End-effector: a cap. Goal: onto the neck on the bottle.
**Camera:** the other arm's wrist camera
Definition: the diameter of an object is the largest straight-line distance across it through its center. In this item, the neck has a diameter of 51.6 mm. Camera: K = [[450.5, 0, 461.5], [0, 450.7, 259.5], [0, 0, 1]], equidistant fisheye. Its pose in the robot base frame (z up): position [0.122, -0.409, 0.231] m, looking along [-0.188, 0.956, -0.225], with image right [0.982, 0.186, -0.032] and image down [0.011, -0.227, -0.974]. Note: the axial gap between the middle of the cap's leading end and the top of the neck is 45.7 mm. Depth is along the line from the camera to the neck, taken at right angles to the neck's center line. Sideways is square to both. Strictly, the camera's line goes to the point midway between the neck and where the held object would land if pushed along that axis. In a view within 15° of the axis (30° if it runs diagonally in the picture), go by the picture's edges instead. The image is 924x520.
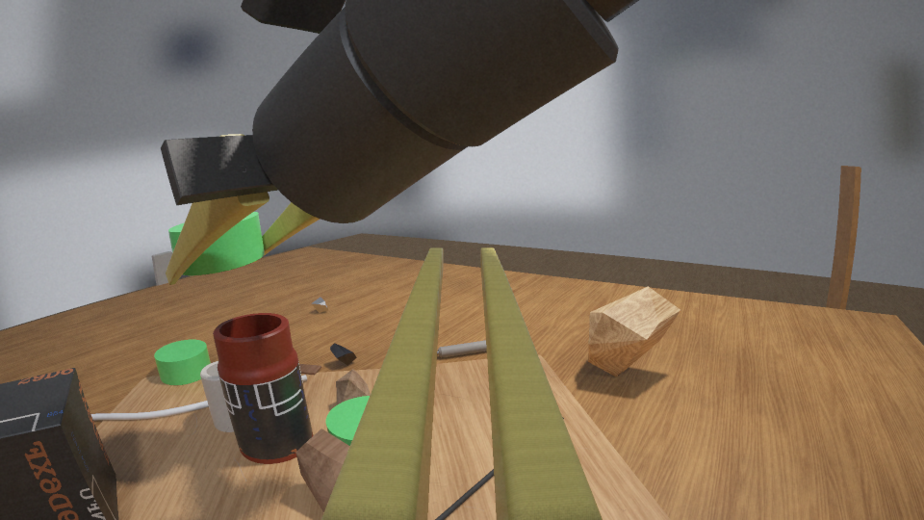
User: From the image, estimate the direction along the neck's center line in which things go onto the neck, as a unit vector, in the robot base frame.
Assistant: [0.00, 0.00, -1.00]
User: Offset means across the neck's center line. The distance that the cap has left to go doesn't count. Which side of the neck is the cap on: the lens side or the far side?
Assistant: the lens side
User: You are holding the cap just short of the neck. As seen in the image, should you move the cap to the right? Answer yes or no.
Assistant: Yes
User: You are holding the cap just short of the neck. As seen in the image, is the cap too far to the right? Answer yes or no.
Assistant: No
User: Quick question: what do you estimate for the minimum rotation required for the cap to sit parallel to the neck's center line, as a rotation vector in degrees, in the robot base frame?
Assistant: [-3, 1, 0]
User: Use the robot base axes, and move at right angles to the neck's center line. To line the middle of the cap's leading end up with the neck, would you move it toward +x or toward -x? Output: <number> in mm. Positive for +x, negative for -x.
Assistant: 4.0
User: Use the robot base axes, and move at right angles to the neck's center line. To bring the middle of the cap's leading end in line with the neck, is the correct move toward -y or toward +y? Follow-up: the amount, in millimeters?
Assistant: +y, 14.6 mm
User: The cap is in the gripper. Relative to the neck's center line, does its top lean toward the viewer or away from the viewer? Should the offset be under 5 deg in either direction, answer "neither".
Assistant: neither
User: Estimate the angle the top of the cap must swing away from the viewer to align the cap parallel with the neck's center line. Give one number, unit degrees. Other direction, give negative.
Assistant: 1.5
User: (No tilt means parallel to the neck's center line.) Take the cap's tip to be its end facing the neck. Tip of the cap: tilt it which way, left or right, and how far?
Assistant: 2.8° to the left
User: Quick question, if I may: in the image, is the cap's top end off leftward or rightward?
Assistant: It is off 2.8° leftward.
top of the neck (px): (250, 325)
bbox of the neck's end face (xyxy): [214, 312, 286, 340]
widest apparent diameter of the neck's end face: 74 px
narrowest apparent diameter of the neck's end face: 25 px
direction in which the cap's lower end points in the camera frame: [0.06, 0.96, 0.27]
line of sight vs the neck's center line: 71.4 deg
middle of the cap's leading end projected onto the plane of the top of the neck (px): (232, 333)
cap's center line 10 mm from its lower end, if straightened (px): (218, 245)
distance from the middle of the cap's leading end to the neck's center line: 15.2 mm
